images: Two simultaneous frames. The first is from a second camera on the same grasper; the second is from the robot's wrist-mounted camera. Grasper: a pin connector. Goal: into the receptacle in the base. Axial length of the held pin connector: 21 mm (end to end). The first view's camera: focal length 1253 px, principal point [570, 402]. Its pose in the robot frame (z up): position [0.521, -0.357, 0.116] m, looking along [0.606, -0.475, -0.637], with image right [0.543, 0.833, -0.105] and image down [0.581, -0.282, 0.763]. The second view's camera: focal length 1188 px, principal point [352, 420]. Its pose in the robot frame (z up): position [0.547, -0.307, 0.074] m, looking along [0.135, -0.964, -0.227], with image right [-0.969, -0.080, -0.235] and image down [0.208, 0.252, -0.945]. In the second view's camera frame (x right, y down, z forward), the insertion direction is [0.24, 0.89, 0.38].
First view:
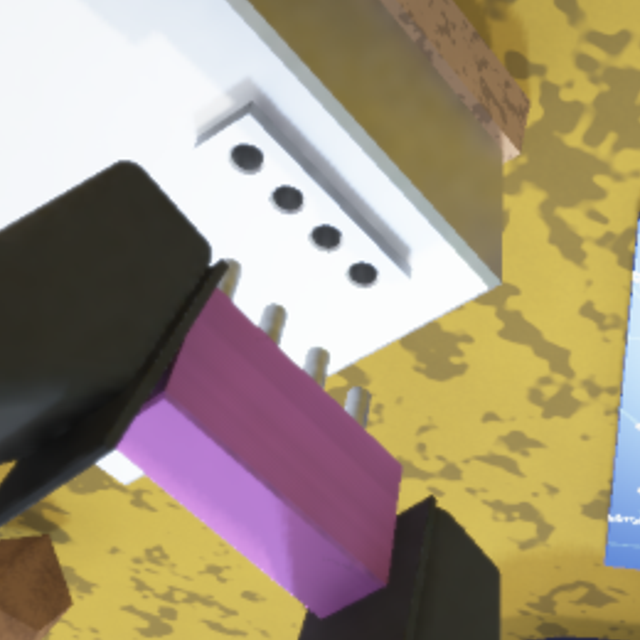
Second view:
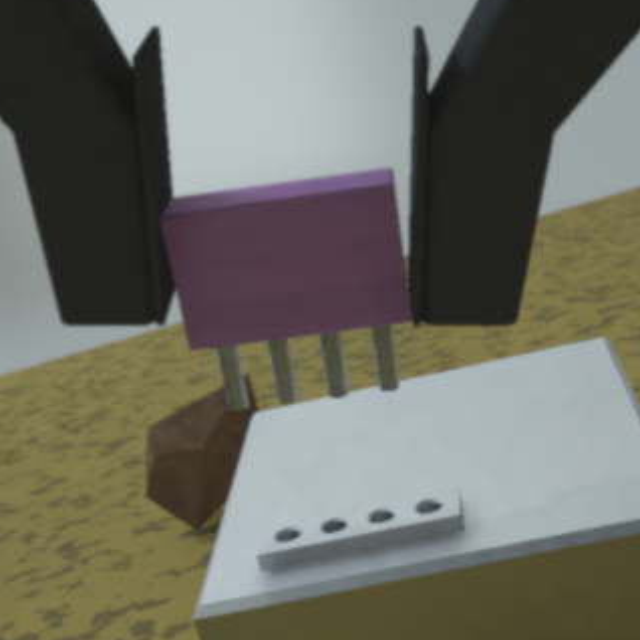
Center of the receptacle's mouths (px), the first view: [307, 219]
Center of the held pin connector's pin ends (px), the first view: [297, 334]
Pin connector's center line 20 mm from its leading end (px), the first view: [252, 505]
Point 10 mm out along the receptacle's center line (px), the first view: [293, 292]
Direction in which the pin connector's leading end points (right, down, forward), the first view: [-0.02, -0.62, 0.79]
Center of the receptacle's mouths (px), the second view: [358, 520]
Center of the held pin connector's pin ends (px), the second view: [313, 397]
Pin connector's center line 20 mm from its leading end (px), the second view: [280, 203]
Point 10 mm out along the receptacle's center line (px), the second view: [334, 435]
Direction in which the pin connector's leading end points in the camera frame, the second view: [0.14, 0.89, 0.44]
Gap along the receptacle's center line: 15 mm
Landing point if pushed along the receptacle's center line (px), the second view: [350, 523]
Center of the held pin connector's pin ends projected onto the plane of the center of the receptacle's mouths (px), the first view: [317, 223]
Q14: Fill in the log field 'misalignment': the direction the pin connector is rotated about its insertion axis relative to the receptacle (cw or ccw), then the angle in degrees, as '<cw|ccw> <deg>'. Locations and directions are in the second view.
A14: ccw 2
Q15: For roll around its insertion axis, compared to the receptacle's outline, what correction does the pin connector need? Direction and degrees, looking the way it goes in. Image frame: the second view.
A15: Clockwise 2°
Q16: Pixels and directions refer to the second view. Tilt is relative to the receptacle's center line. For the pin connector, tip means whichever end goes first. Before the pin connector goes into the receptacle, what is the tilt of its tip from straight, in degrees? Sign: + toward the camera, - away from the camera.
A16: -4°
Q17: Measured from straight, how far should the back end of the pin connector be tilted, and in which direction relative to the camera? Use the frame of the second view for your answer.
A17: 4°, away from the camera
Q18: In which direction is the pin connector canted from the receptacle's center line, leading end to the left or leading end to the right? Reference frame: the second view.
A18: Left
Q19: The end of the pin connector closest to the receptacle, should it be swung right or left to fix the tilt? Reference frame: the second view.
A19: It should be swung right.
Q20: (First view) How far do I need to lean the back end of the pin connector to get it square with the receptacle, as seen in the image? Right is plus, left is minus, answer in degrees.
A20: 3°
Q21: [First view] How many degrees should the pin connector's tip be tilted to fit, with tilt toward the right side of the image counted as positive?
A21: -3°
